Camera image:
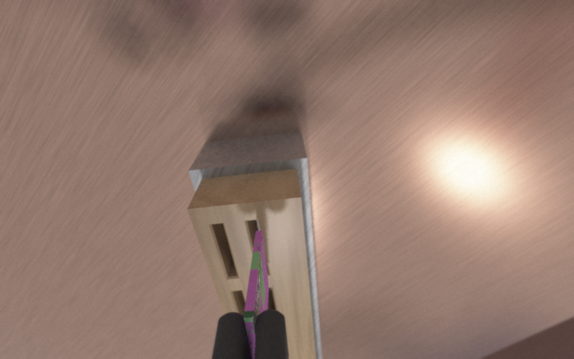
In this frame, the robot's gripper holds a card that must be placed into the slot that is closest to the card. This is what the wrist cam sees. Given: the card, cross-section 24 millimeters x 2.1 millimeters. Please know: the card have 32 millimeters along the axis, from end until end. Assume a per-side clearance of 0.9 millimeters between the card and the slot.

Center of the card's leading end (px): (262, 259)
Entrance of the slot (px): (258, 249)
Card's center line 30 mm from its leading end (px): (255, 344)
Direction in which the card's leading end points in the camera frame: [-0.03, -0.42, 0.91]
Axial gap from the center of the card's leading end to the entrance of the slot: 5 mm
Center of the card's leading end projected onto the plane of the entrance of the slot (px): (263, 249)
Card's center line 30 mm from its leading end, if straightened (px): (257, 351)
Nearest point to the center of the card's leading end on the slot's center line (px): (257, 260)
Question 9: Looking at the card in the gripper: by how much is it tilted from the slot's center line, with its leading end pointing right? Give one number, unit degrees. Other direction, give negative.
1.2
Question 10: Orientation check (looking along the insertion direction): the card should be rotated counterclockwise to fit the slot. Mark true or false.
True
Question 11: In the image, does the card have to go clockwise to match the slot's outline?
No.
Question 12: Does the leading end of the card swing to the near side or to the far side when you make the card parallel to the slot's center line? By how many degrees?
Near side, 4.9°
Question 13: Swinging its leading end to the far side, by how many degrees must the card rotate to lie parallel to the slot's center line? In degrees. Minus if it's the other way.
-4.9
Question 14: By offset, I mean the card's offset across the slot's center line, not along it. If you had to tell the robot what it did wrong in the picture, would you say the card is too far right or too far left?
I'd say it's too far right.
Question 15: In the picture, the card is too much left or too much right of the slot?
Too much right
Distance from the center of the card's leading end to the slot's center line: 2 mm
